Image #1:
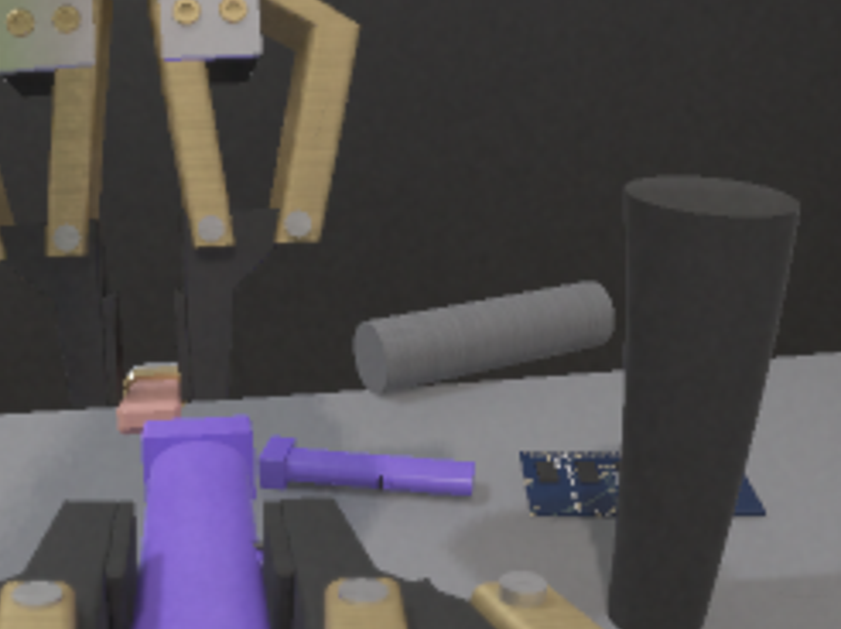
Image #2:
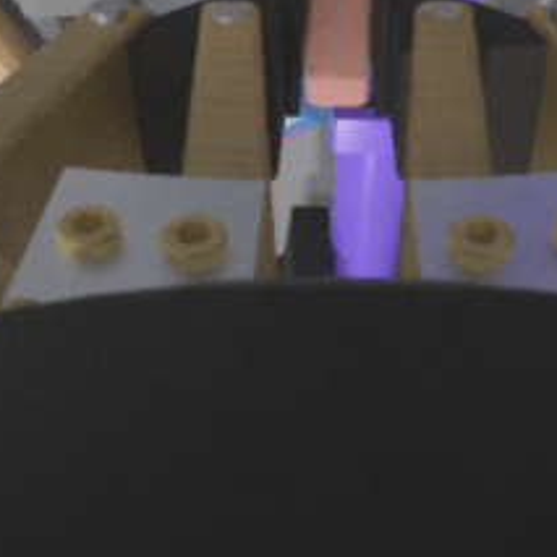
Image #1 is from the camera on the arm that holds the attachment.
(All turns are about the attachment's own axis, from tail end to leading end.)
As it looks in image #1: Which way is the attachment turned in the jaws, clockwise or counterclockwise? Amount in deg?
counterclockwise, 3°
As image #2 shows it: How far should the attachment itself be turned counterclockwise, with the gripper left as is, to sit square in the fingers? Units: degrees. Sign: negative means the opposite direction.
3
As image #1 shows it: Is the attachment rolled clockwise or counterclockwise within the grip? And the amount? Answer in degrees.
counterclockwise, 3°
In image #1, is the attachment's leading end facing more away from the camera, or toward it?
away
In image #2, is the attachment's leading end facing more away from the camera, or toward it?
toward
